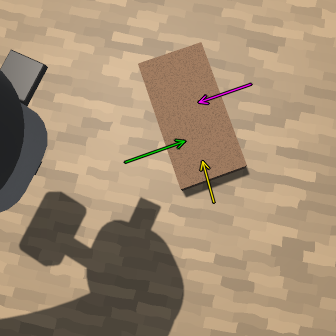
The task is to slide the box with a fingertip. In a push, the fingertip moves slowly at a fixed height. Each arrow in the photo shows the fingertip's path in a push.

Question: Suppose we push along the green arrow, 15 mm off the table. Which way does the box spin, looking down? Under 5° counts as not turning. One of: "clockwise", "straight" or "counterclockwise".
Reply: counterclockwise
